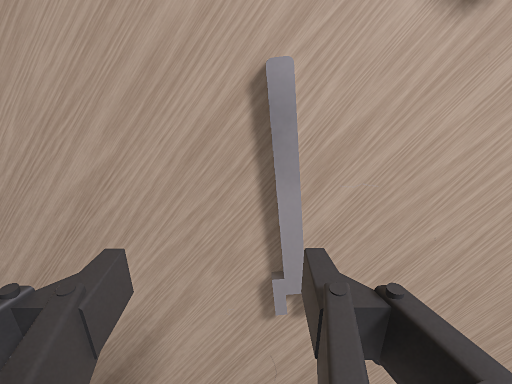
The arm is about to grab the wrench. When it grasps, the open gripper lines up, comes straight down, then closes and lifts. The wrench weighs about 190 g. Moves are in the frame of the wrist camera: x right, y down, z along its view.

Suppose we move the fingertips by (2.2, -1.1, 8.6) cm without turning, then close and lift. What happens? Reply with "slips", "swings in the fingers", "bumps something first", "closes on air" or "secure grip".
secure grip

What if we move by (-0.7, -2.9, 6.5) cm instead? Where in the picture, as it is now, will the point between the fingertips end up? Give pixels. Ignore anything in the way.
(218, 189)

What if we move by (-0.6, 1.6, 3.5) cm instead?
(213, 285)

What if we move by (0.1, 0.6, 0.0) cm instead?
(217, 287)

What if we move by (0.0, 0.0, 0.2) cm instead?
(216, 270)

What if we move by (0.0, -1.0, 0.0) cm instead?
(216, 243)

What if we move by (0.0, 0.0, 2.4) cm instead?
(223, 256)

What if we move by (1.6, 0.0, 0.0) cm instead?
(262, 272)
